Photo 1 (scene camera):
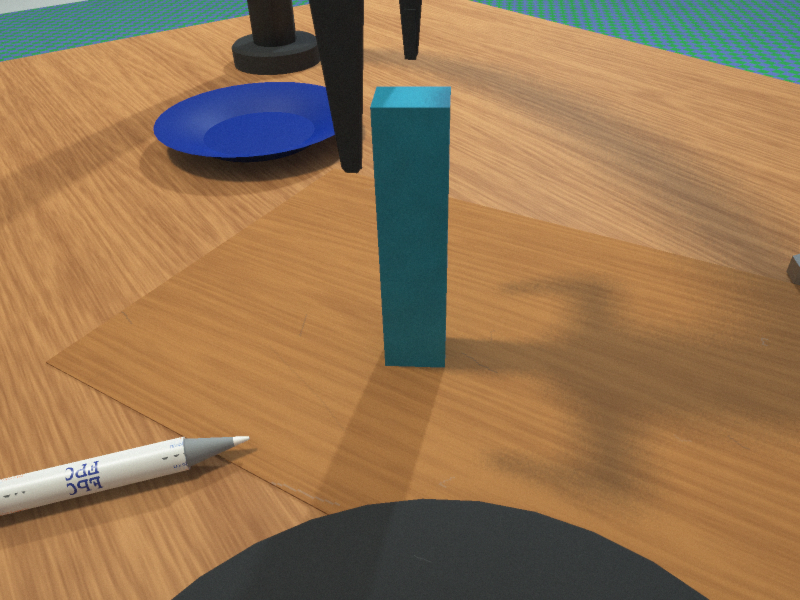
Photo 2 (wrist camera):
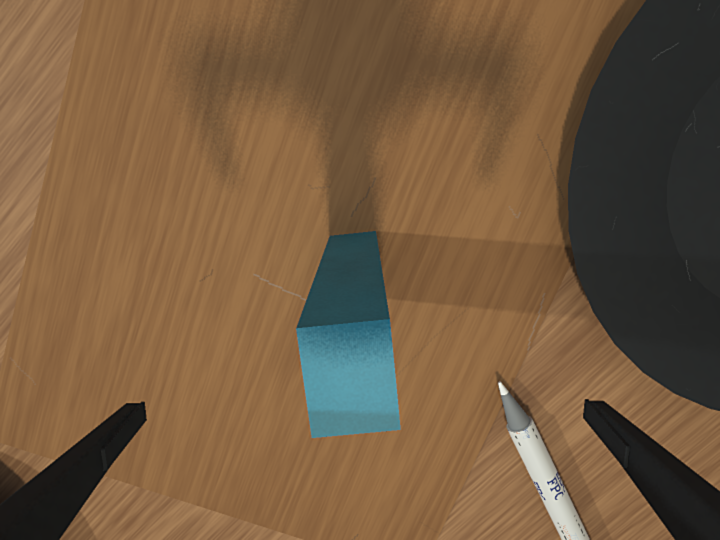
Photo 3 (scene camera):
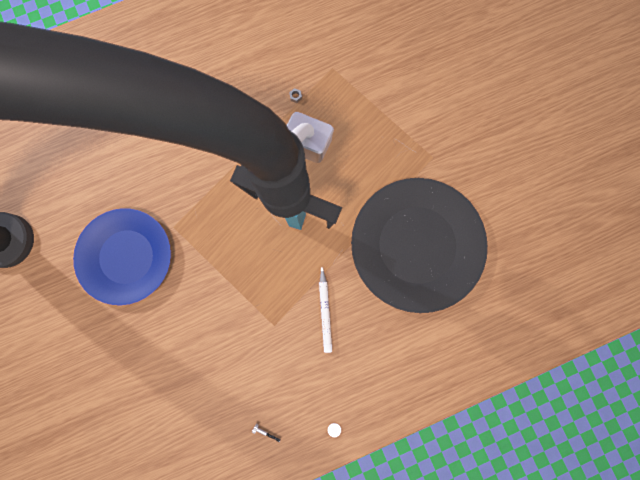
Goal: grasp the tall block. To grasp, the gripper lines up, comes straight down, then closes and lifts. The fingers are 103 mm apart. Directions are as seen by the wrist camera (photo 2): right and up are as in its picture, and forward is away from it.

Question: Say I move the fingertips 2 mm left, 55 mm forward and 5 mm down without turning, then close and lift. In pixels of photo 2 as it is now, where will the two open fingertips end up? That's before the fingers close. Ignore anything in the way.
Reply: (206, 381) and (507, 380)

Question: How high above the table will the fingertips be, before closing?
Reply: 68 mm

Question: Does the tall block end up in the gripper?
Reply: No.

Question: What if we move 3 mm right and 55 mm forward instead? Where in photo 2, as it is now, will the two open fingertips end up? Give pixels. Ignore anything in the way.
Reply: (220, 366) and (520, 364)

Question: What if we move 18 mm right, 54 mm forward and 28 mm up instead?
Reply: (263, 285) and (566, 282)
